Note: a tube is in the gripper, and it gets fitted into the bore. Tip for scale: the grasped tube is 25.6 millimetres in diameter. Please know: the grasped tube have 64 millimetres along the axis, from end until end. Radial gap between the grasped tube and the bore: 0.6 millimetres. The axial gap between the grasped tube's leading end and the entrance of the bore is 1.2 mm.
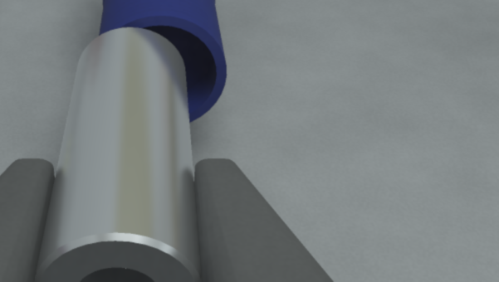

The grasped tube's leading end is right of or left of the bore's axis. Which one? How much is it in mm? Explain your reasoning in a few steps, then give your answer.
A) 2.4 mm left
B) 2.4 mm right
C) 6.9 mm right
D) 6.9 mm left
Tip at [131, 75], bore at [160, 75]
Gap along the axis ≈ 1.2 mm
Pushed straight in, it lands at [131, 73]
Its miss has a component of 28.9 px left
Scale that way ≈ 4.21 px/mm
Offset = 28.9 / 4.21 = 6.9 mm
So: D

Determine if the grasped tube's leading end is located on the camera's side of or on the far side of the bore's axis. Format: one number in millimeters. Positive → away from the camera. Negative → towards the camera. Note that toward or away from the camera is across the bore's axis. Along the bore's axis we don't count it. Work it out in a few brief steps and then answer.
Tip at [131, 75], bore at [160, 75]
Gap along the axis ≈ 1.2 mm
Pushed straight in, it lands at [131, 73]
Its miss has a component of 1.6 px towards the camera
Scale that way ≈ 3.57 px/mm
Offset = 1.6 / 3.57 = 0.4 mm
So: -0.4

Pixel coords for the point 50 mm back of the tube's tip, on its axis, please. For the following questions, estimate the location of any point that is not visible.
[122, 230]

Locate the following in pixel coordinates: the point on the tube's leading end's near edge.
[131, 27]

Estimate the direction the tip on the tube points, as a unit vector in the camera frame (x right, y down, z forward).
[0.00, -0.53, 0.85]

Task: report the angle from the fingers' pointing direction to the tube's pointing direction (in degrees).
0 degrees

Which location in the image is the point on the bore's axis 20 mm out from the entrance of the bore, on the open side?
[161, 125]

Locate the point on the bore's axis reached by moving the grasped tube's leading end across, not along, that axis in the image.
[160, 78]
